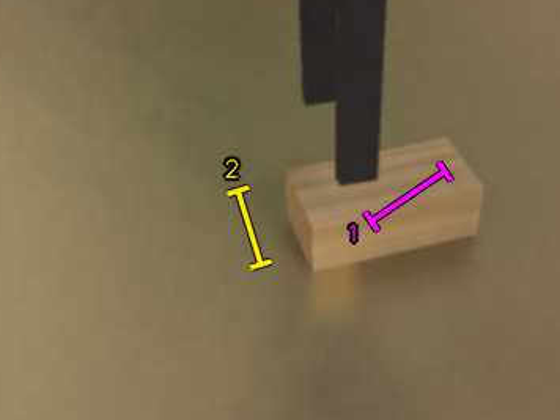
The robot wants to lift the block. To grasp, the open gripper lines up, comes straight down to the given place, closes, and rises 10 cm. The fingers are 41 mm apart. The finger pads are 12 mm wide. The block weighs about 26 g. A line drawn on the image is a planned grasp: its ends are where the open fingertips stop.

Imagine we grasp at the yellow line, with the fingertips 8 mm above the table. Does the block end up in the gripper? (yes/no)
no
